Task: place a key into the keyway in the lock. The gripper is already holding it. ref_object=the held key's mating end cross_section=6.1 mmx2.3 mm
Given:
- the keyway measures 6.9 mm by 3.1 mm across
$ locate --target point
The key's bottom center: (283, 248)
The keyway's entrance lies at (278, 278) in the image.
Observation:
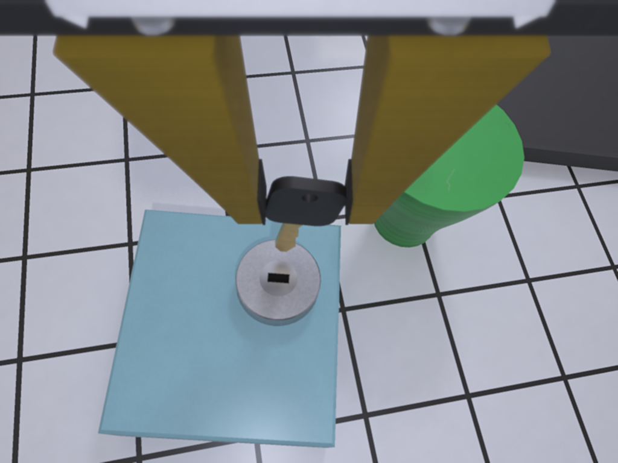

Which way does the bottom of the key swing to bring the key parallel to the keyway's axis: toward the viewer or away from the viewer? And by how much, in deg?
away, 2 deg
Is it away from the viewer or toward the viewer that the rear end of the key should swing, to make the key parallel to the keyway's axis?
toward
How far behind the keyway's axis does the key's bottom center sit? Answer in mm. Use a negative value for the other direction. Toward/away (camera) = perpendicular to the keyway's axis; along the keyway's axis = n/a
7.2
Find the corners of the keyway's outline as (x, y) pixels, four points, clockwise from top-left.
(268, 272), (289, 274), (288, 283), (267, 281)
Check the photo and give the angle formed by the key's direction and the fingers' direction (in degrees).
14 deg
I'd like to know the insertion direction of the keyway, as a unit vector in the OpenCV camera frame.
[-0.08, 0.41, 0.91]
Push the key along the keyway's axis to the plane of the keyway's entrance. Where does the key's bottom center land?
(282, 257)
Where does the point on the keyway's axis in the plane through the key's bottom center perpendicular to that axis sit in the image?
(279, 270)
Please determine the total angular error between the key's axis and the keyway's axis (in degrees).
9 deg
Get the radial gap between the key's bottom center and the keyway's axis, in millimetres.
7.3 mm
